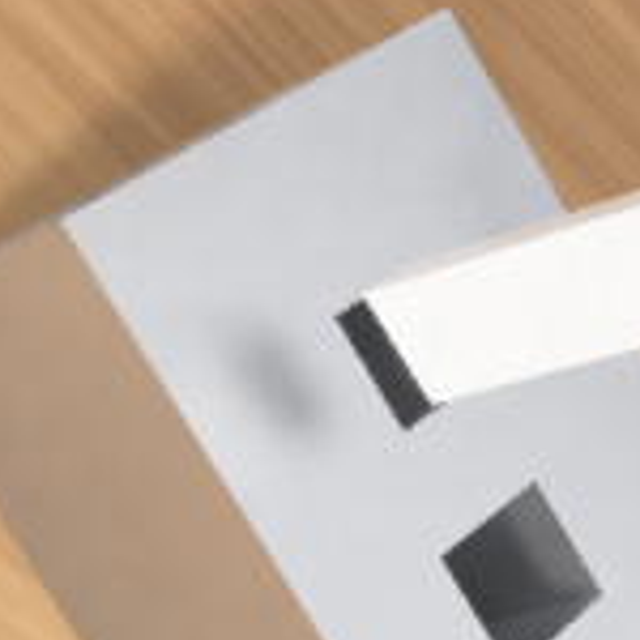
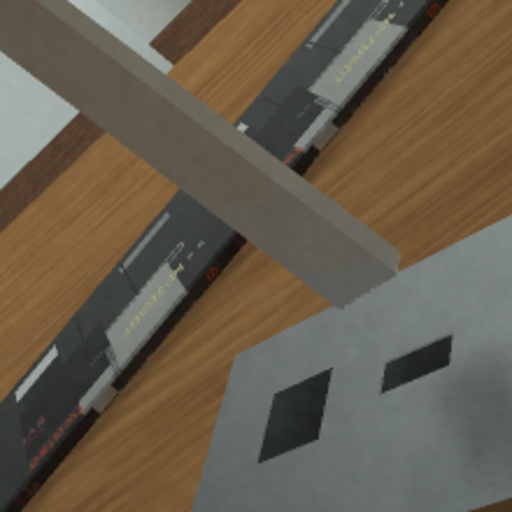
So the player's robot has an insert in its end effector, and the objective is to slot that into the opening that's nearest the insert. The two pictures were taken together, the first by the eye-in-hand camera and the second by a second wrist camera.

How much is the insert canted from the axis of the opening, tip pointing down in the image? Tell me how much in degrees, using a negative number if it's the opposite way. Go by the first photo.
-3
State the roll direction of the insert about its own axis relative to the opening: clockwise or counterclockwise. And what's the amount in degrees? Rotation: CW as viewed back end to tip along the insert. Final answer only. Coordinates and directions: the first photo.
counterclockwise, 3°
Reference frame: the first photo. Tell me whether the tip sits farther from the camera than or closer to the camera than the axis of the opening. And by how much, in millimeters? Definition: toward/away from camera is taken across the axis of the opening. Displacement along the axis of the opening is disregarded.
closer, 3.6 mm
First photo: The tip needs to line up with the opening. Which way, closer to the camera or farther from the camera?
farther
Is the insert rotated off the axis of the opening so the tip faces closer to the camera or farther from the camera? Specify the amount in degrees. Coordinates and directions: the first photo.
closer, 1°
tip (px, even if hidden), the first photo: (411, 337)
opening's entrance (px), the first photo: (392, 359)
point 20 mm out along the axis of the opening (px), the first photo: (580, 290)
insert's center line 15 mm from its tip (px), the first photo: (565, 291)
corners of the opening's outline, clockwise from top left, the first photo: (336, 316), (379, 288), (447, 401), (406, 431)
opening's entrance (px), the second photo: (414, 363)
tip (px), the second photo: (372, 282)
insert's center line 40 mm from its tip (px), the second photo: (53, 41)
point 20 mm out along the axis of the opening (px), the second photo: (257, 232)
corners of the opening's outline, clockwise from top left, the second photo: (384, 362), (451, 332), (448, 364), (379, 393)
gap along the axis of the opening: 7.5 mm
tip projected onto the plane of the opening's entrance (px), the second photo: (431, 332)
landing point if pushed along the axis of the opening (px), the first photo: (343, 362)
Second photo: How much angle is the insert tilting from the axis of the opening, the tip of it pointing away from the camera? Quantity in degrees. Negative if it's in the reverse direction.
-1
